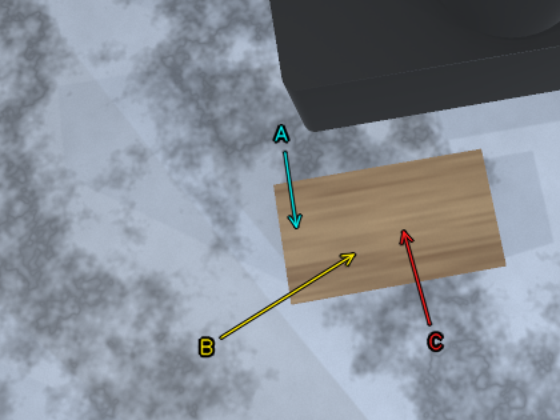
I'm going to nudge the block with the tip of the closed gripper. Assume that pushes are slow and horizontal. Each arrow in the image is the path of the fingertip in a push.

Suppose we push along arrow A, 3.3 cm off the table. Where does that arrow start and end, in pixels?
From (284, 152) to (296, 226)

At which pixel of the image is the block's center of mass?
(387, 231)

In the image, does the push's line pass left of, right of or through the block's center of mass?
Left of it

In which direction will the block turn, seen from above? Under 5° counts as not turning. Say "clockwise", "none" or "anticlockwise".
anticlockwise
